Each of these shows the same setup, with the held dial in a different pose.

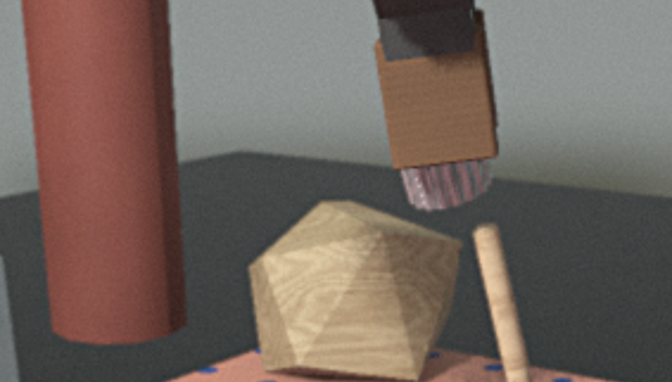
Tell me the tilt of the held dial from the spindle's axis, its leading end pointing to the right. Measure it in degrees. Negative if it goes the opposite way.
+2
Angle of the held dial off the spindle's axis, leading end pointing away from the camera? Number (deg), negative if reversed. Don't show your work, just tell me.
+9
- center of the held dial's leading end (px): (451, 190)
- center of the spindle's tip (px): (484, 225)
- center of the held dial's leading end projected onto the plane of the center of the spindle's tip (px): (460, 230)
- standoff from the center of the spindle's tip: 8.2 mm

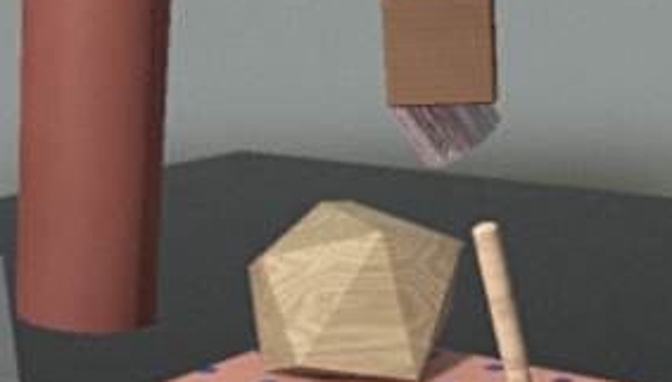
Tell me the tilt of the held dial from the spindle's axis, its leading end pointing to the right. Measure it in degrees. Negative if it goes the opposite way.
+21
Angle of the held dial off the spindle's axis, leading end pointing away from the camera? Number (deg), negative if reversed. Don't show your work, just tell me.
+6
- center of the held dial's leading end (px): (463, 141)
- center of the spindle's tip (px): (484, 225)
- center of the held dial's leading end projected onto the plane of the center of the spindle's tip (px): (484, 230)
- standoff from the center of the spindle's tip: 18.0 mm

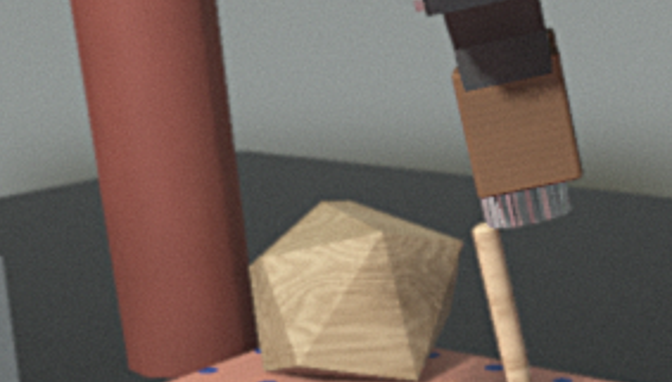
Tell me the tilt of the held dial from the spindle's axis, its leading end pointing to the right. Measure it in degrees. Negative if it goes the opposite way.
-1
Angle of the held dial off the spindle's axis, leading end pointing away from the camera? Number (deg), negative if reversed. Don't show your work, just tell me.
-6
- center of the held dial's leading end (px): (529, 217)
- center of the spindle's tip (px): (484, 225)
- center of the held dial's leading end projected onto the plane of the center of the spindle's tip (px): (530, 224)
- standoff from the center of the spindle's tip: 1.4 mm

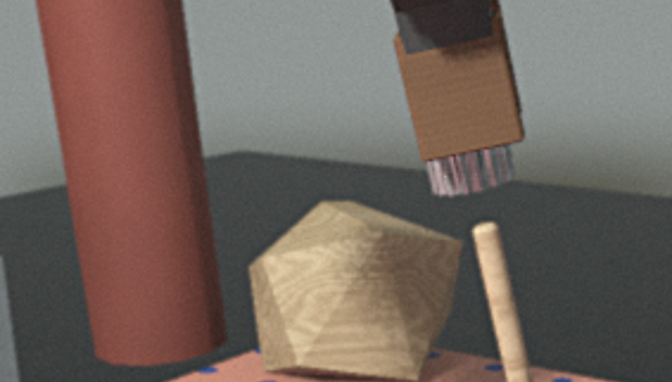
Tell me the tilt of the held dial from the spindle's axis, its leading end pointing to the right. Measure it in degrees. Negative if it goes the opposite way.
0
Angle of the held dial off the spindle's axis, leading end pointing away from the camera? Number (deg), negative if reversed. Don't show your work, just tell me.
0
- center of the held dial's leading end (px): (474, 182)
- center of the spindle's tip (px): (484, 225)
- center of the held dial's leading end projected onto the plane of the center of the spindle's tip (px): (484, 225)
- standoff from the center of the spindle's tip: 9.0 mm

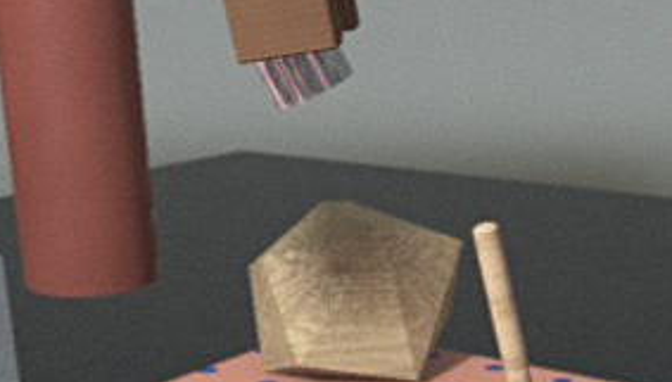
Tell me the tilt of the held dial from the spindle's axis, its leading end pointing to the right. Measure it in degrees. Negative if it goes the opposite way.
+13
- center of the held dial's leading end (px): (316, 91)
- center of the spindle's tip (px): (484, 225)
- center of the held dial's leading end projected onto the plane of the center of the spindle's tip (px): (355, 237)
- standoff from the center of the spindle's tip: 30.9 mm

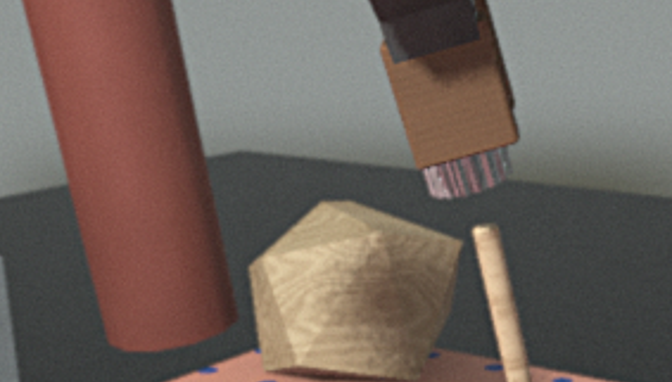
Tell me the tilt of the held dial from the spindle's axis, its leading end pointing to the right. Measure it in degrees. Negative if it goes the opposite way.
+4
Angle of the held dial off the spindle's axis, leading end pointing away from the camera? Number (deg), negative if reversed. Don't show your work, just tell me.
+3
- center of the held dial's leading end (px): (472, 181)
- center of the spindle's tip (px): (484, 225)
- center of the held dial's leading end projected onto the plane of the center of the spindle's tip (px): (483, 229)
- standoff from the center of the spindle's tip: 9.8 mm

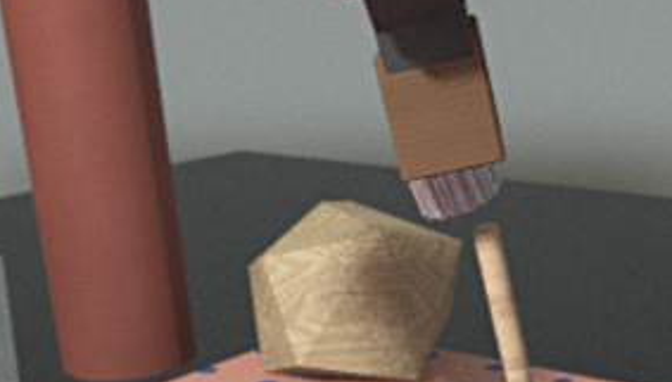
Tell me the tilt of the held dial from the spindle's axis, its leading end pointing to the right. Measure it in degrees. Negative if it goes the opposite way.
+9
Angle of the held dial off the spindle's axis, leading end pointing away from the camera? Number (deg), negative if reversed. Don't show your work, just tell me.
+7
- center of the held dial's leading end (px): (461, 198)
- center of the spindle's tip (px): (484, 225)
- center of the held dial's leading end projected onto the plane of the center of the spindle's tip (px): (468, 229)
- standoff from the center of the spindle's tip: 6.4 mm
